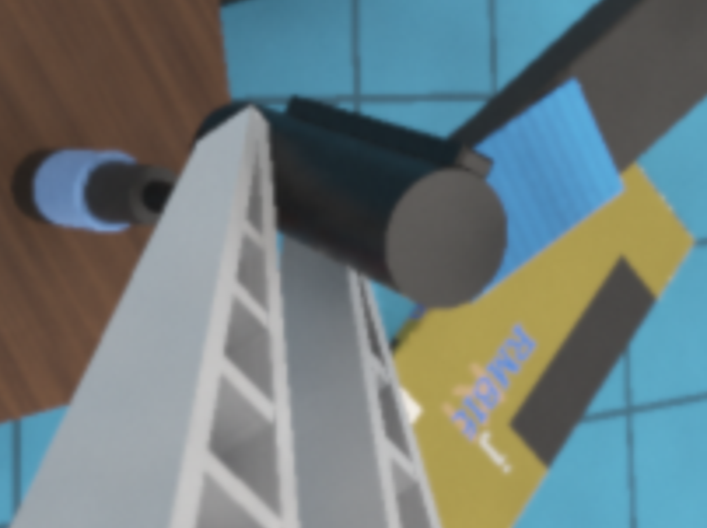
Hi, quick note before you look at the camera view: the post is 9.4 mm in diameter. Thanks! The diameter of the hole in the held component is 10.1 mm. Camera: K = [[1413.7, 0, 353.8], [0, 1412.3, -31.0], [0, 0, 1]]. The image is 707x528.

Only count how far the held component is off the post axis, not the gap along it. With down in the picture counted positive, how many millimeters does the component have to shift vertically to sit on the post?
6.6 mm

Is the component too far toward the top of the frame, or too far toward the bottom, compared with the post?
Too far toward the top

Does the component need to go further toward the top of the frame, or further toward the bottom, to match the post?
Further toward the bottom

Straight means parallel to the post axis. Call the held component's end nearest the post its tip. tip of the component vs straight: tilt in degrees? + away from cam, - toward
+6°

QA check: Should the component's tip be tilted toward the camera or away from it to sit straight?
The tip should be tilted 6° toward the camera.

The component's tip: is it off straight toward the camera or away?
Away, by 6°.

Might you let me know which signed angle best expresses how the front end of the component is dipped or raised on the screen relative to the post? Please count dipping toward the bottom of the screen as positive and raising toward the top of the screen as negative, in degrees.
-8°

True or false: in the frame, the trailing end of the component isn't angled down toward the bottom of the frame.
False

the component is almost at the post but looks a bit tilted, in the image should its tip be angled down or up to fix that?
its tip should be angled down.
